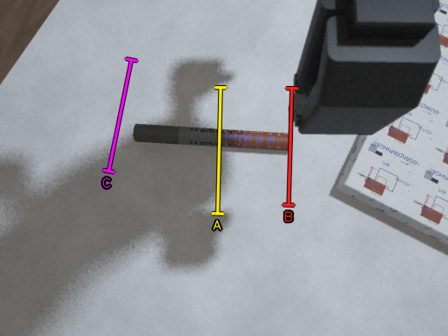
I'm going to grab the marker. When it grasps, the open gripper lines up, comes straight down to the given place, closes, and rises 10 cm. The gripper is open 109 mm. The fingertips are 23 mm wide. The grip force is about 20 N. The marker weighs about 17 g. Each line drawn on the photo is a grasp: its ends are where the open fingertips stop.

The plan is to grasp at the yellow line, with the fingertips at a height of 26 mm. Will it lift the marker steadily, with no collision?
No
